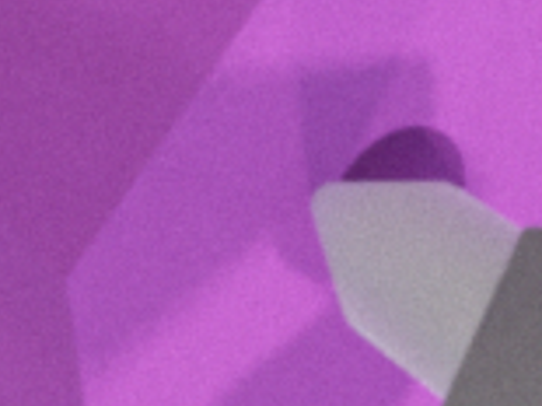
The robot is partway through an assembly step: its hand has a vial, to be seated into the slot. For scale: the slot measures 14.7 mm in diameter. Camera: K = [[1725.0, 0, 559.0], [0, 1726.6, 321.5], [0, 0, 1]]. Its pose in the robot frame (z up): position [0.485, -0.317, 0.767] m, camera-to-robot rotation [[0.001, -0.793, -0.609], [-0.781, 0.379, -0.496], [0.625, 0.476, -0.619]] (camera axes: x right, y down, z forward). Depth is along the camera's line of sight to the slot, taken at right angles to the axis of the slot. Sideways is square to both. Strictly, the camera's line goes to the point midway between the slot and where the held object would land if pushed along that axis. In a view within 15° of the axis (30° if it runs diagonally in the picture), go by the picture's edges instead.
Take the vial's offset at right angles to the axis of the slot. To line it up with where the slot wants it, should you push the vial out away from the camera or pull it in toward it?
Push out
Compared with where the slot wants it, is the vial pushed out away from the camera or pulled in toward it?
Pulled in
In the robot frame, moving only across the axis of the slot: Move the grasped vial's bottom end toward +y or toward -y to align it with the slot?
-y
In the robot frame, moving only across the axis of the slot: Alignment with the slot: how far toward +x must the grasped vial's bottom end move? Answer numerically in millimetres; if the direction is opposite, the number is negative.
-3.7
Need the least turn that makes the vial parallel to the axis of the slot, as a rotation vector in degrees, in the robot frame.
[0, -3, 0]
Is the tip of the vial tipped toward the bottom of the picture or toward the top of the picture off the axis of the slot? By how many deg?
down, 2 deg
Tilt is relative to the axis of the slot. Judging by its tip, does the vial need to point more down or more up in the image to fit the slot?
up
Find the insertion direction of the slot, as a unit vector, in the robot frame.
[0.00, 0.00, -1.00]
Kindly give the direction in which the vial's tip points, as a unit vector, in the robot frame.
[-0.05, 0.00, -1.00]
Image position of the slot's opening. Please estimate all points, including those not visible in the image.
[398, 201]
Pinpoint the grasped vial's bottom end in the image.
[329, 201]
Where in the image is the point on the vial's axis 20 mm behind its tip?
[466, 301]
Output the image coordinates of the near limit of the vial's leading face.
[316, 192]
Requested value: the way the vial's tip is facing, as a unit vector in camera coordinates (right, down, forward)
[-0.62, -0.43, 0.65]
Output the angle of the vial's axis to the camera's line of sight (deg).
41 deg
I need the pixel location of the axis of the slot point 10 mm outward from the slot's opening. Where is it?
[465, 251]
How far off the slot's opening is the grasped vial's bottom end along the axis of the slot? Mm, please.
1.1 mm
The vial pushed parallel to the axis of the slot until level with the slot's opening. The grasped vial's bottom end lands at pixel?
[322, 196]
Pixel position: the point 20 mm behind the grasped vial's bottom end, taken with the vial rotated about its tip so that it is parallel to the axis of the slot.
[467, 312]
